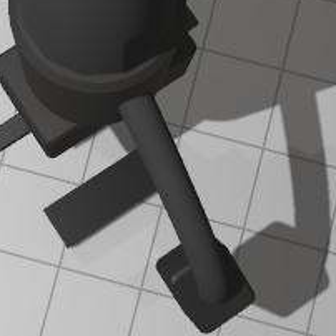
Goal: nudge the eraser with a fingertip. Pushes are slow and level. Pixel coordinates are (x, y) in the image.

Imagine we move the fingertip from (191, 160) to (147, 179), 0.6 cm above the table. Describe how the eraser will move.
It slides along with almost no turn.
